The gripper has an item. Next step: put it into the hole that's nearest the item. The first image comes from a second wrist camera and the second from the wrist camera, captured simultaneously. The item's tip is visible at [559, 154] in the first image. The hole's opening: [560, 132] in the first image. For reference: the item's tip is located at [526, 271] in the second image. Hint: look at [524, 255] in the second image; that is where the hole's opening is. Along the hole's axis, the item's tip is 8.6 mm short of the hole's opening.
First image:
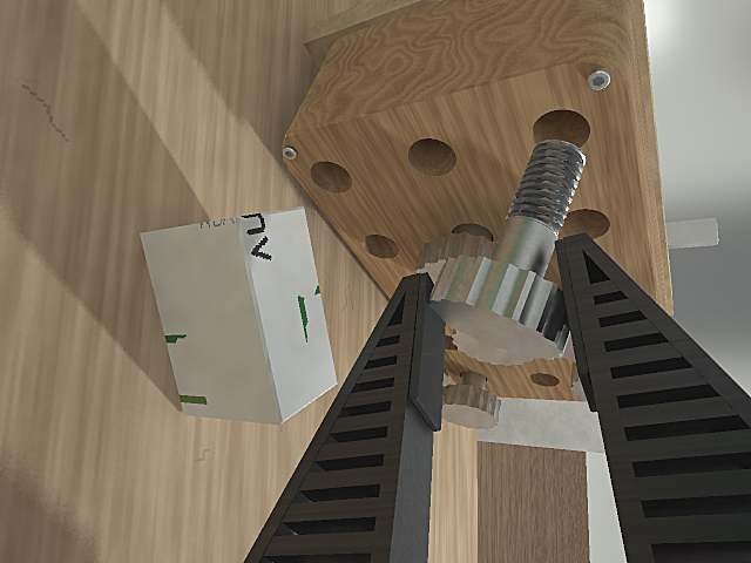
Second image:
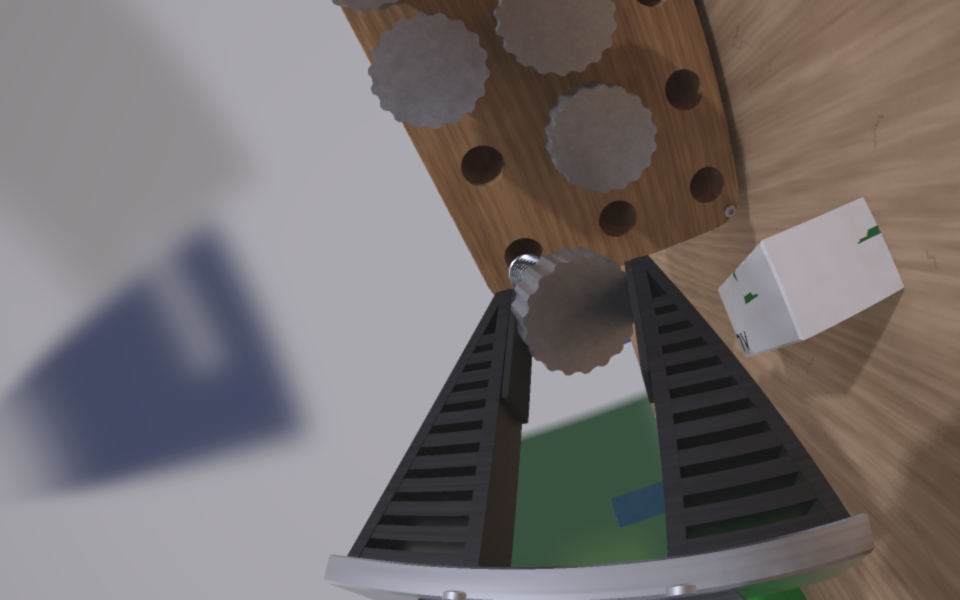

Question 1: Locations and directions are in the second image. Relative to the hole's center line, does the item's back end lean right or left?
right
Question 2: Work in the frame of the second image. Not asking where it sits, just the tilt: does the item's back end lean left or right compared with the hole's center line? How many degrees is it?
14° right
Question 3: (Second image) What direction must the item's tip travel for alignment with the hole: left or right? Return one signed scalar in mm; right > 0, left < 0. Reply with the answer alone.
0.5
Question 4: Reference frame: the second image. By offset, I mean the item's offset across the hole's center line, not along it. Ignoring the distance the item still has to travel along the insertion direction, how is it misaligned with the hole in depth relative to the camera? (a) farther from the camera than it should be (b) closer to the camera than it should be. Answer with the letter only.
a
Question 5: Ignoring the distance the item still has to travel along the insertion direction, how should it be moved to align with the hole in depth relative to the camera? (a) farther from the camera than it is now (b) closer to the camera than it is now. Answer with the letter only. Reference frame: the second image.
b
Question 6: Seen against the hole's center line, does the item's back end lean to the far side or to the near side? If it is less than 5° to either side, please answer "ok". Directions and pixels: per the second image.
near side
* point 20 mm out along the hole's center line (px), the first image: [553, 195]
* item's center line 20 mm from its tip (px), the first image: [530, 232]
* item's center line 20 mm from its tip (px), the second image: [548, 289]
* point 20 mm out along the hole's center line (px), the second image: [531, 288]
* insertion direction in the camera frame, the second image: [-0.03, -0.55, 0.84]
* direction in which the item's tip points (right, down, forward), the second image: [-0.21, -0.29, 0.94]
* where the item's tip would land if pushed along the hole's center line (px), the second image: [523, 258]
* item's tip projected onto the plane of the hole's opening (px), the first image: [562, 129]
